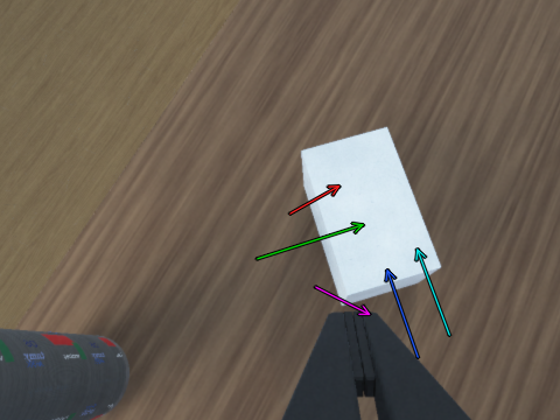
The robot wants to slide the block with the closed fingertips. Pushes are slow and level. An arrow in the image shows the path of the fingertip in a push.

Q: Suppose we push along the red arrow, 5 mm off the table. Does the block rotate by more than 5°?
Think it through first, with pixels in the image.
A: The push goes from (290, 213) to (338, 186).
In the image, it goes mostly right.
The center of mass is at (363, 221). Projected to the push's height, it's at (359, 230).
The push's line passes above the center of mass.
Pushing right, above the center of mass, turns it clockwise.
Answer: Yes
